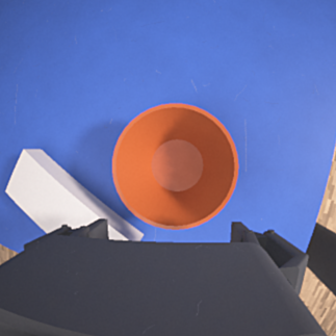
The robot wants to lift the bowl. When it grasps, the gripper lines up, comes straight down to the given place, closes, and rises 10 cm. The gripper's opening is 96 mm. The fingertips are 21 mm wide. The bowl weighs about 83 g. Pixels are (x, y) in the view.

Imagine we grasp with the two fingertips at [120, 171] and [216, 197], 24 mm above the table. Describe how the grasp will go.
A finger hits the bowl on the way in.
